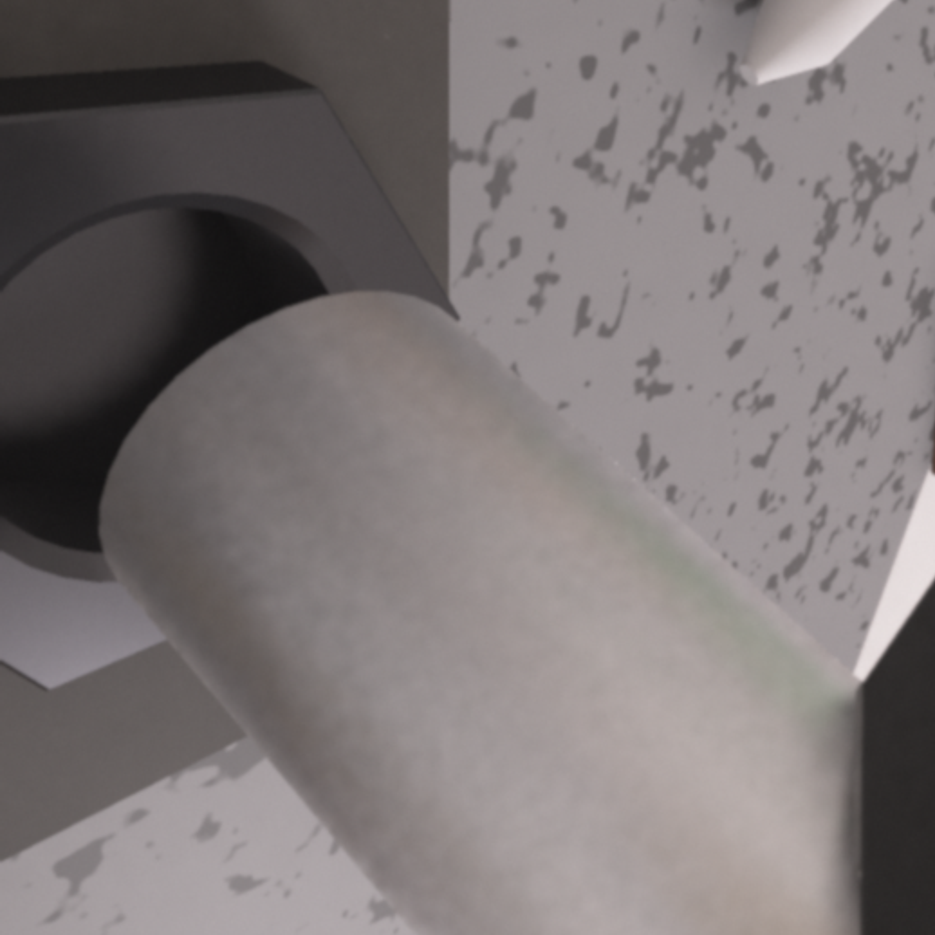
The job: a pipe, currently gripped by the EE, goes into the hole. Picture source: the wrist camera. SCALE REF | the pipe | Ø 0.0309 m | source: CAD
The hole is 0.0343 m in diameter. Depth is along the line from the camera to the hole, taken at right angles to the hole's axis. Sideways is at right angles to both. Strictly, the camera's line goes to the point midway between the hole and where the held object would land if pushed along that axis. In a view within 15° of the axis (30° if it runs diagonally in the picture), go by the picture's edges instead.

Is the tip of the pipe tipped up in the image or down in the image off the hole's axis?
Up

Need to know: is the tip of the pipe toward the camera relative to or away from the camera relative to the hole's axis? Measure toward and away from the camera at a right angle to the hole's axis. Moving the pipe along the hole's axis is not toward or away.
Toward

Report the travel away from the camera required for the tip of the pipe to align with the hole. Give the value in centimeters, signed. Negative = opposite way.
0.7

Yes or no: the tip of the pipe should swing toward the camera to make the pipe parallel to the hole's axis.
No

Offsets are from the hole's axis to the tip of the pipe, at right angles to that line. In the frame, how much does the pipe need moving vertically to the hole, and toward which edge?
2 mm, toward the bottom edge

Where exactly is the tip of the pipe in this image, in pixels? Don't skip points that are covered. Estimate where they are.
(312, 460)

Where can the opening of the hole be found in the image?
(183, 396)

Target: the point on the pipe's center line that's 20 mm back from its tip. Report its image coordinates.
(471, 622)

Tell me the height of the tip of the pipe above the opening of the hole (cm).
2.5

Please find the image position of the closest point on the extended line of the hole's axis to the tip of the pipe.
(348, 514)

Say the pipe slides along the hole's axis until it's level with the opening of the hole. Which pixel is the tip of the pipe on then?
(141, 340)

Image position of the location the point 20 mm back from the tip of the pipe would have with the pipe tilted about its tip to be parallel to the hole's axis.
(480, 578)
